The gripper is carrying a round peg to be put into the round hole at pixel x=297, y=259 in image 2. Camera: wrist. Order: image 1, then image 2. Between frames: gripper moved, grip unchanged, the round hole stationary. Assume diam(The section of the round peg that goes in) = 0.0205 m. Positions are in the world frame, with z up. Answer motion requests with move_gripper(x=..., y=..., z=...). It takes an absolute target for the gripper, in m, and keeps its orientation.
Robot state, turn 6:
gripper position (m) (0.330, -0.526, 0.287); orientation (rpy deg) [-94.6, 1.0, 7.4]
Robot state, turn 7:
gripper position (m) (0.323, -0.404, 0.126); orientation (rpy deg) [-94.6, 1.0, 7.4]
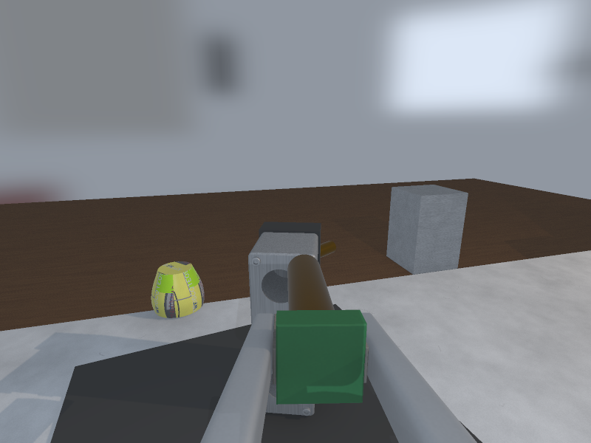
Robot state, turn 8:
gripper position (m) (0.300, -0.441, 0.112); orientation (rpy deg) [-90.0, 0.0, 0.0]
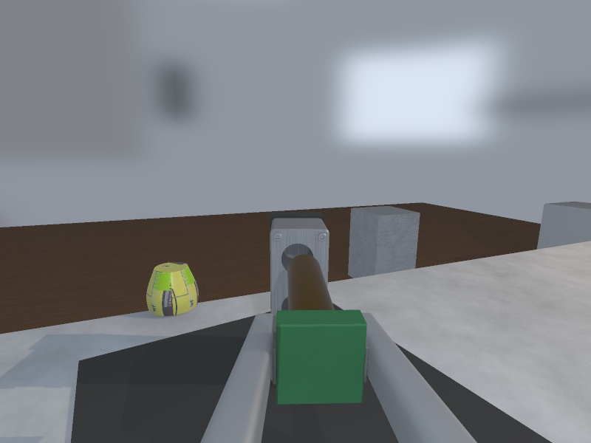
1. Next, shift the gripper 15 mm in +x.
move_gripper(x=0.315, y=-0.441, z=0.112)
